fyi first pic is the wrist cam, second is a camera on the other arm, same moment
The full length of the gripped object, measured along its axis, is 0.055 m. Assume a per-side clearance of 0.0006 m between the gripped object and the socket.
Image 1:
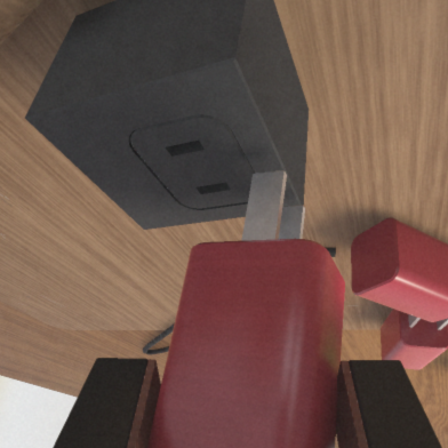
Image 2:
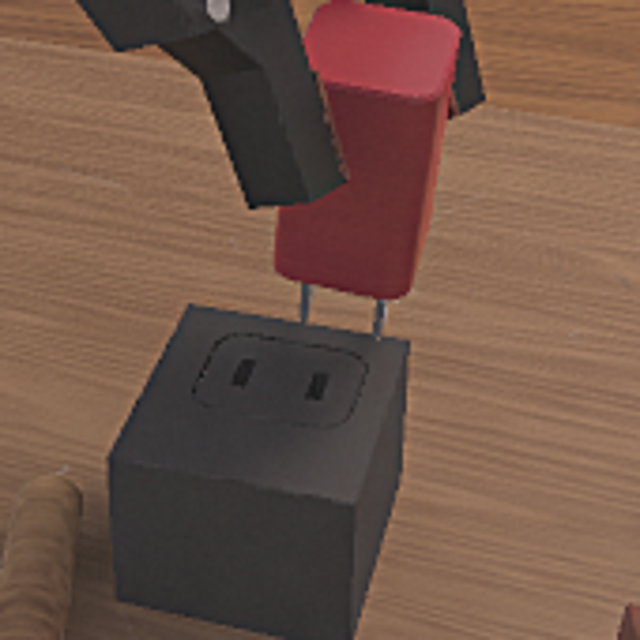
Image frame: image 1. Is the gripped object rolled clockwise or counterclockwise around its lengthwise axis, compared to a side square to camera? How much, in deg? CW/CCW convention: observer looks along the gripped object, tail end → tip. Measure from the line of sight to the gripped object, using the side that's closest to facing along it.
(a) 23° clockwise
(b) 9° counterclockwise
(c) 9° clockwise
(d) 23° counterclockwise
d

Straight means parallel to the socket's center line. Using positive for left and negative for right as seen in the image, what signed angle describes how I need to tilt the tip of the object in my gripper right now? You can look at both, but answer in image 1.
2°

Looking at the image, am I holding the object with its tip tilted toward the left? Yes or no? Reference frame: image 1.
No

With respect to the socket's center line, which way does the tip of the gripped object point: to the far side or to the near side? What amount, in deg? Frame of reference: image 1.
Near side, 6°

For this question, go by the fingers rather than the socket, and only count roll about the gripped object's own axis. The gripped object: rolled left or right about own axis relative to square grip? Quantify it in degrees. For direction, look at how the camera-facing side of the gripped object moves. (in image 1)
Left, 23°
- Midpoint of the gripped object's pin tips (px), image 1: (280, 190)
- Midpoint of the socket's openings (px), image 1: (199, 169)
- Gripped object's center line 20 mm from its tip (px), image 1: (267, 284)
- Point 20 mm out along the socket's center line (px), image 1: (181, 255)
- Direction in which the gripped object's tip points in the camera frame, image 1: [0.15, -0.92, 0.37]
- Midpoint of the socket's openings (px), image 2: (280, 378)
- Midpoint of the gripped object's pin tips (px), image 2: (342, 319)
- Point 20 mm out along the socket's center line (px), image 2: (281, 280)
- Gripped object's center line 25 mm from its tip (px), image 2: (357, 204)
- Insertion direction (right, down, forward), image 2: [0.04, 0.85, 0.53]
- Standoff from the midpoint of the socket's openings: 2.9 mm
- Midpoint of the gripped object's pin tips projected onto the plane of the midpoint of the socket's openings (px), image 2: (342, 332)
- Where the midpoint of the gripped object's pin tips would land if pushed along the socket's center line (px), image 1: (281, 179)
